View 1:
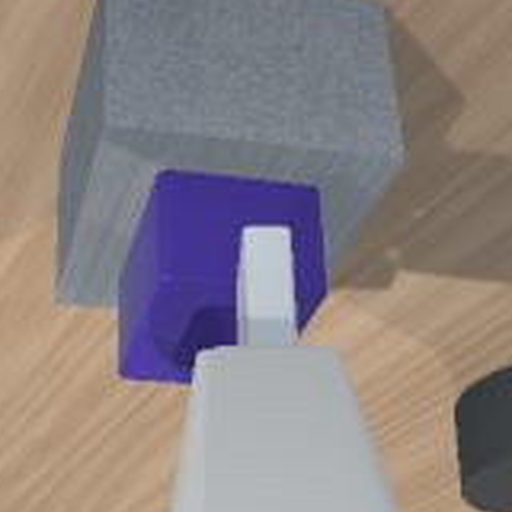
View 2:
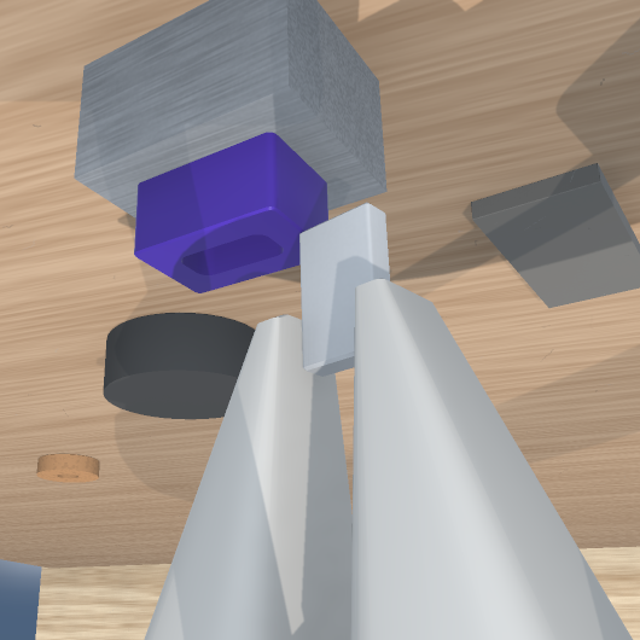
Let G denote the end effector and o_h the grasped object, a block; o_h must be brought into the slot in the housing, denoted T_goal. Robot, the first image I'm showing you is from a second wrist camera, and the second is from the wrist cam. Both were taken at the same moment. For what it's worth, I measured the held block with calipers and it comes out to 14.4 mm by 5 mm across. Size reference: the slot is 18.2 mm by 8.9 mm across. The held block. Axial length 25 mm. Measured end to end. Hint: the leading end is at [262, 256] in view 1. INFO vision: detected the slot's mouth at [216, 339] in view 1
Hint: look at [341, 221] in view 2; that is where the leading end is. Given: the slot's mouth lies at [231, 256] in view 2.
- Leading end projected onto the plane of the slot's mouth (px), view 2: [341, 221]
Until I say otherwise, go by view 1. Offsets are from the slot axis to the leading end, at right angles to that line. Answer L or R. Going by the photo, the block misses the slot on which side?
R
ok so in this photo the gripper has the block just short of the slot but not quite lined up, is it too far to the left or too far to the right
too far to the right
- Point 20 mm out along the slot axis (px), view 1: [220, 492]
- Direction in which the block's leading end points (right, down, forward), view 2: [0.01, -0.93, 0.36]
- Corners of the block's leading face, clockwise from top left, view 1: [247, 225], [285, 225], [275, 285], [240, 285]
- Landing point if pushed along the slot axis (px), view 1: [262, 255]
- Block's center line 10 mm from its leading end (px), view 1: [266, 339]
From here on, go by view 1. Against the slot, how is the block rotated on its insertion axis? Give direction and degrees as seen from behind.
Anticlockwise 12°
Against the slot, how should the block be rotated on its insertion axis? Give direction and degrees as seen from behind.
Clockwise 12°
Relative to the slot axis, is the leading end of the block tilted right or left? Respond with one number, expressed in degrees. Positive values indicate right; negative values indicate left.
0
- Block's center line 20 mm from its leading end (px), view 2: [346, 336]
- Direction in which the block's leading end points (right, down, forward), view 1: [0.02, -0.94, 0.35]
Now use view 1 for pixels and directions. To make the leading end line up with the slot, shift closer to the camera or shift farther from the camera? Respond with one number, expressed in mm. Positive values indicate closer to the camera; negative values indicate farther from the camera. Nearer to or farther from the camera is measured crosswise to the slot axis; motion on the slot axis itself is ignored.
-20.9
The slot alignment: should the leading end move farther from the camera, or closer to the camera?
Farther
